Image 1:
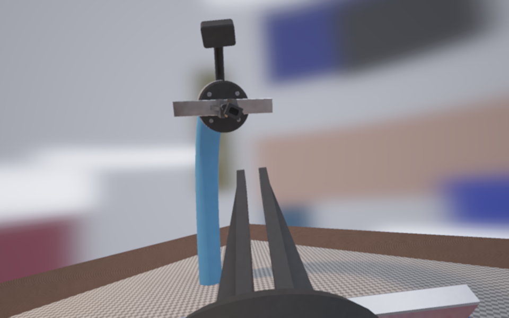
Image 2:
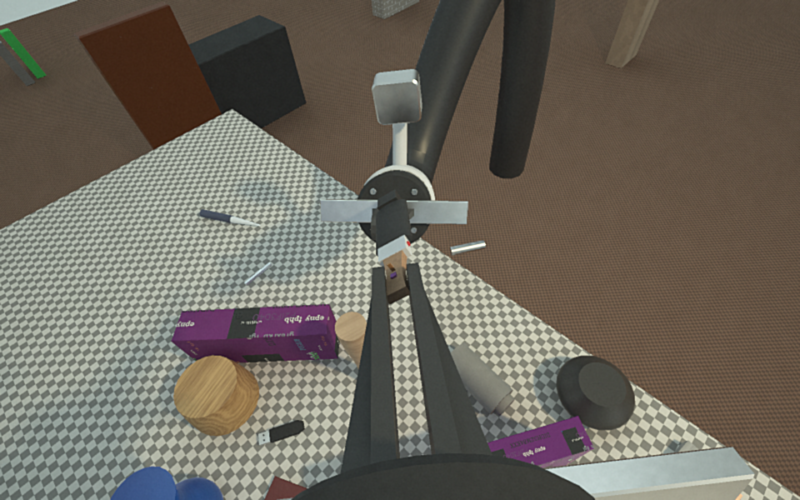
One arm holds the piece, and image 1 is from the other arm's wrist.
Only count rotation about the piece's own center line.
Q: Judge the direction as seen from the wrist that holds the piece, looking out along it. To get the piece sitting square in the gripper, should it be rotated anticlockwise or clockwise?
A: Clockwise
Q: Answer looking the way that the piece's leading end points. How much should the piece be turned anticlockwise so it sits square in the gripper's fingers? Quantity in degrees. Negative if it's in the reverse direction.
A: -26.3
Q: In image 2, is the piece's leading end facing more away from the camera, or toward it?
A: Away
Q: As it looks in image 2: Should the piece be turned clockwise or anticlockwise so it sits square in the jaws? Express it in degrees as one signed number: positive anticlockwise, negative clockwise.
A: -26.3
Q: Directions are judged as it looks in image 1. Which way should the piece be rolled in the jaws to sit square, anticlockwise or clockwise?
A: Anticlockwise
